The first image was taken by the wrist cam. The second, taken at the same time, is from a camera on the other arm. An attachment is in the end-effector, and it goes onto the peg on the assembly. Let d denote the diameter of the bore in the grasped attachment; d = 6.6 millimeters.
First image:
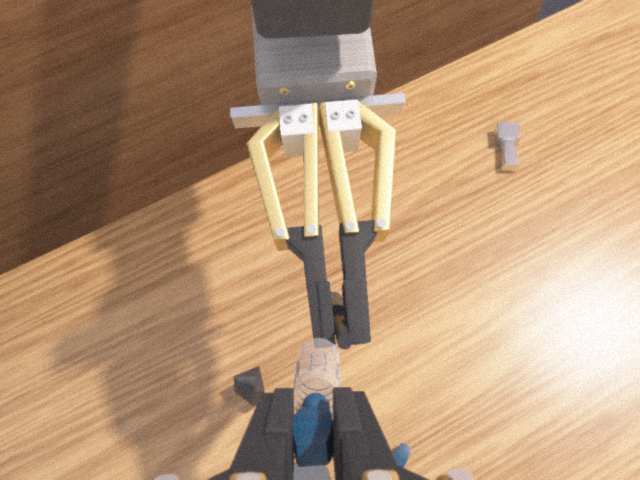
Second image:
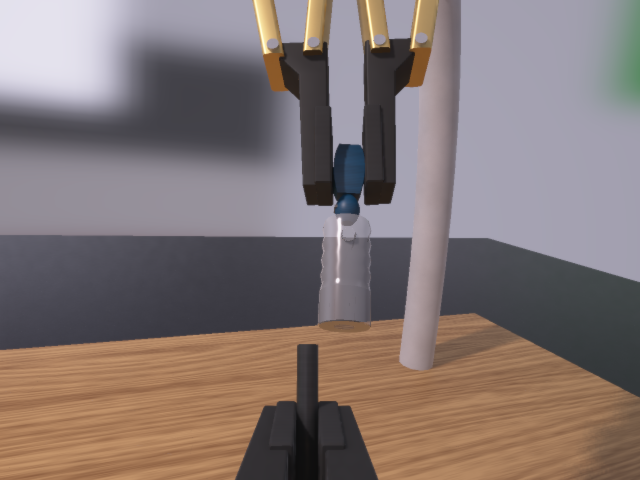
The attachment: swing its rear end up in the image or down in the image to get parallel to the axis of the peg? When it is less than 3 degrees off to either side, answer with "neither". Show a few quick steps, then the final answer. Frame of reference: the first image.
Leading end at [318, 357]
50 mm back along its center line: [314, 422]
If it were straight, that would be at [321, 403]
The difference has a component of 19.2 px down in the image
At about 3.33 px/mm, that's 19.2 / 3.33 = 5.8 mm
Its rear end leans asin(5.8 / 50) = 7° that way, so its leading end points up in the image
Answer: up
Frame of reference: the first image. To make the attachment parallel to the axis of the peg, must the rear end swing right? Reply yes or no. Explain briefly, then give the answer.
Leading end at [318, 357]
50 mm back along its center line: [314, 422]
If it were straight, that would be at [321, 403]
The difference has a component of 6.8 px left
At about 3.36 px/mm, that's 6.8 / 3.36 = 2.0 mm
Its rear end leans asin(2.0 / 50) = 2° that way, so its leading end points right
Answer: yes
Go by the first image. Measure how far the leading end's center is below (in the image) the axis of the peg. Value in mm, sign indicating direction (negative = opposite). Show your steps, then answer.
Leading end at [318, 357], peg at [344, 342]
Gap along the axis ≈ 5.7 mm
Pushed straight on, it lands at [318, 353]
Its miss has a component of 11.4 px down in the image
Scale that way ≈ 2.38 px/mm
Offset = 11.4 / 2.38 = 4.8 mm
Answer: 4.8
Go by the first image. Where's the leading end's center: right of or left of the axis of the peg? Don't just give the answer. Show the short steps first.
Leading end at [318, 357], peg at [344, 342]
Gap along the axis ≈ 5.7 mm
Pushed straight on, it lands at [318, 353]
Its miss has a component of 26.2 px left
Scale that way ≈ 2.39 px/mm
Offset = 26.2 / 2.39 = 11.0 mm
Answer: left
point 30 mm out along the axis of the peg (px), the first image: [350, 362]
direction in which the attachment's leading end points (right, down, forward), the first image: [0.02, -0.13, 0.99]
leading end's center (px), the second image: [344, 327]
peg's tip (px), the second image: [307, 344]
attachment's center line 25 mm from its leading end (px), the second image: [346, 252]
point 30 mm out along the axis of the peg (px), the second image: [308, 248]
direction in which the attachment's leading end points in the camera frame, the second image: [-0.05, 0.92, -0.40]
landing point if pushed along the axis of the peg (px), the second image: [344, 345]
